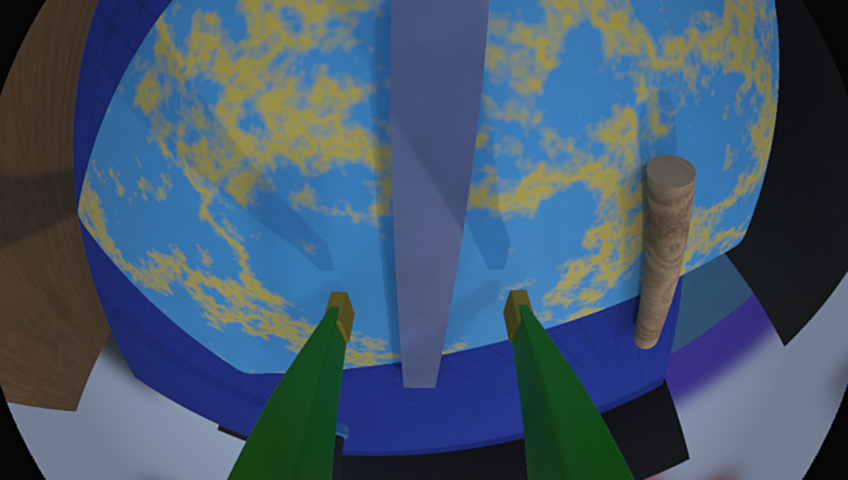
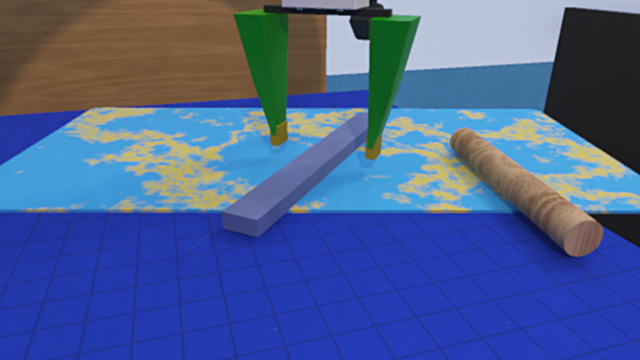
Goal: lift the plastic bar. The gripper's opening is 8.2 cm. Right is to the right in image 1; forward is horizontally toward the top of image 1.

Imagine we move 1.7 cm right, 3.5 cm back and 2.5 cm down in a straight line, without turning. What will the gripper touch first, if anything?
The table
